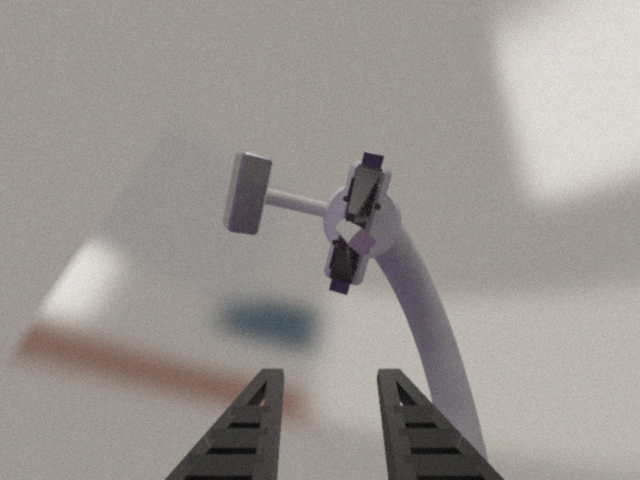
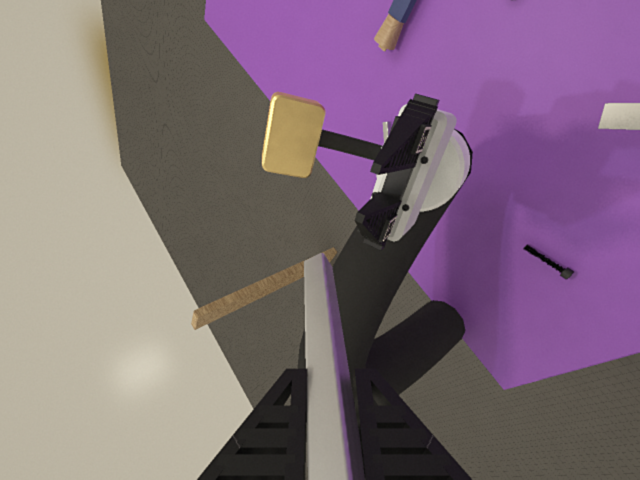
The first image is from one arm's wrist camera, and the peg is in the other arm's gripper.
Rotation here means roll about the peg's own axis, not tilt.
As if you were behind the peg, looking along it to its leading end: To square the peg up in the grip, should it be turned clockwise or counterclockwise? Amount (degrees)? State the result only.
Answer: Clockwise, 28 deg

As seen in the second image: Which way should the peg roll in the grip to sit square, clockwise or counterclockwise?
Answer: Clockwise

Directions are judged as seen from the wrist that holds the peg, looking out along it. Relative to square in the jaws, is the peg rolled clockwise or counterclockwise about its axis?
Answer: Counterclockwise

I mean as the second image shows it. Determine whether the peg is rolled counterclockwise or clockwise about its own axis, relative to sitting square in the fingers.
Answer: Counterclockwise
